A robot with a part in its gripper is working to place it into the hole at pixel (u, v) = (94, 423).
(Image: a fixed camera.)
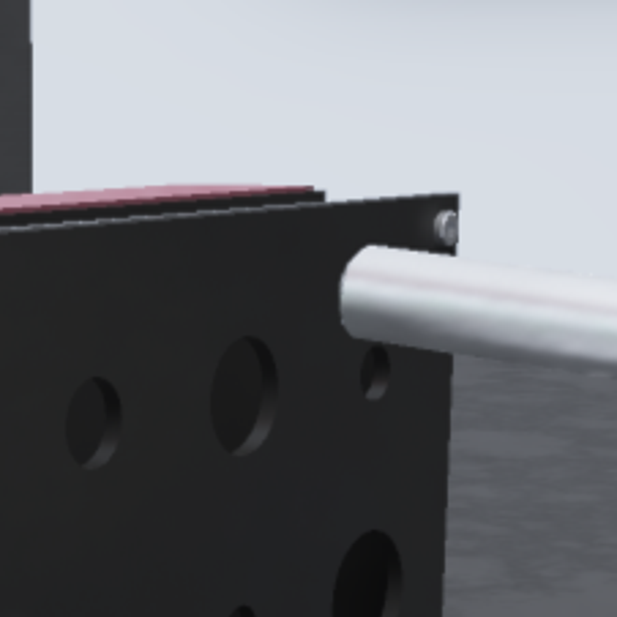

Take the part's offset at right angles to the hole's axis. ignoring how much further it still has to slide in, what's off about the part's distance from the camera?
it's too close

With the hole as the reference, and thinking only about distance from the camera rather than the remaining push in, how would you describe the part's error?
Closer to the camera than the target

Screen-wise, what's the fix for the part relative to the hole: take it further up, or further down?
Take it further down on the screen.

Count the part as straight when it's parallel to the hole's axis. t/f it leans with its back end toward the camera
false

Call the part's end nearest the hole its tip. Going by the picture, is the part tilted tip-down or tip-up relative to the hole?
tip-up

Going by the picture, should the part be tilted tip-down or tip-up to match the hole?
tip-down

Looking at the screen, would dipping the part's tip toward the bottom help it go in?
Yes
